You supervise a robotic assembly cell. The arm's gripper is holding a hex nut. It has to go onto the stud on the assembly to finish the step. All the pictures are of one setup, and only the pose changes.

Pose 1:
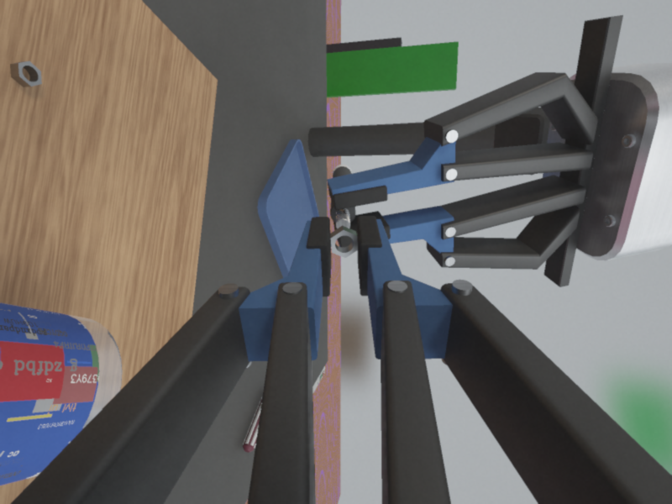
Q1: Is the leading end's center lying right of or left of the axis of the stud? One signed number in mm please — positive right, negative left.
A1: 0.0

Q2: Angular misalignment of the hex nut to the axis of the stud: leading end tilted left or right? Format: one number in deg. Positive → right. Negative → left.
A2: -4.8

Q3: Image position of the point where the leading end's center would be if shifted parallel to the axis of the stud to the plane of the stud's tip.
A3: (343, 226)

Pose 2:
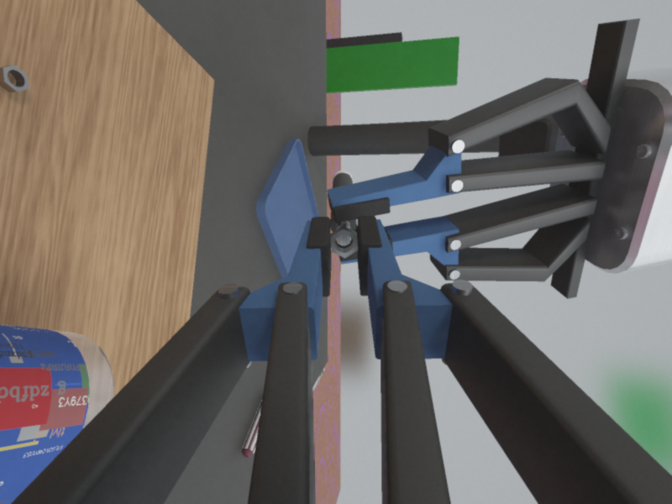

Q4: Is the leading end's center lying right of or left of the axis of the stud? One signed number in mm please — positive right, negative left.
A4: 0.2

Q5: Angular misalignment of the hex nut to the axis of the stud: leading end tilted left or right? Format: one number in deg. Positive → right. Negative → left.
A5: -0.2

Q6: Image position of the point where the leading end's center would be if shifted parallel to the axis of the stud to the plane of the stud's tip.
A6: (343, 235)

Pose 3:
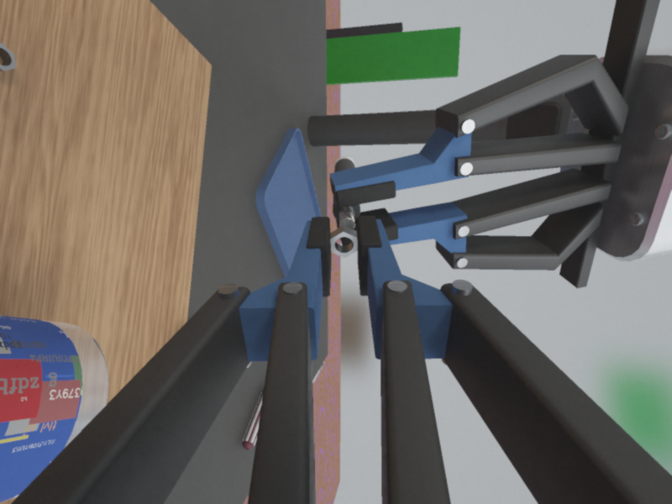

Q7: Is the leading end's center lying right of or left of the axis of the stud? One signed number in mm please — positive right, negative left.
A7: -1.3

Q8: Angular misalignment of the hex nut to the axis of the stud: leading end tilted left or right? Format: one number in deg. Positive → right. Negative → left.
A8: -0.1

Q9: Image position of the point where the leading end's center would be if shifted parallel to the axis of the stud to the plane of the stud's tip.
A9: (344, 237)

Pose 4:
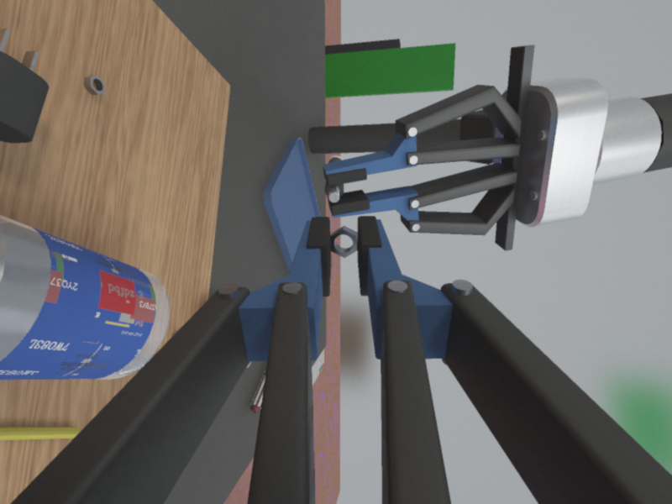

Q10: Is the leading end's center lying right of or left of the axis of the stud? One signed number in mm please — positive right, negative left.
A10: 5.2

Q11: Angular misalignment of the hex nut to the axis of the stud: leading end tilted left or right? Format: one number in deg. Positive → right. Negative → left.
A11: 7.3

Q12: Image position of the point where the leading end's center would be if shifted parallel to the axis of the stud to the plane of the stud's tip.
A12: (343, 185)

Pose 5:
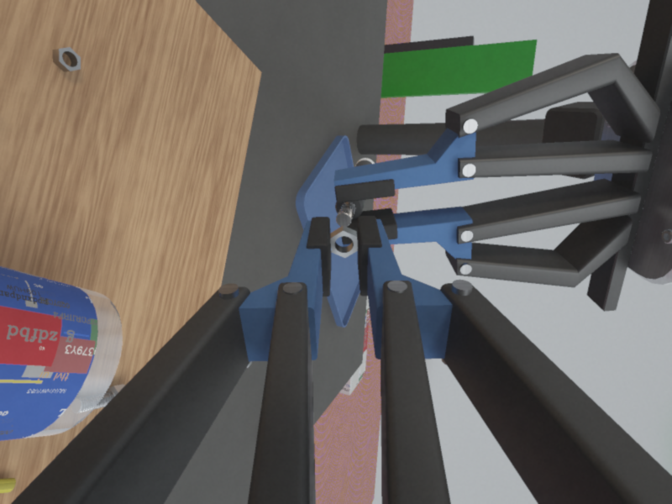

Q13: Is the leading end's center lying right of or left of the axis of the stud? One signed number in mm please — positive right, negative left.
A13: 2.8

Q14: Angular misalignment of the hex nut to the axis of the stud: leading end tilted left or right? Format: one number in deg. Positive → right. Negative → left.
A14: -9.2

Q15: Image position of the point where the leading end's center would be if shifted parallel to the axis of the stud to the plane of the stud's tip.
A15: (345, 234)
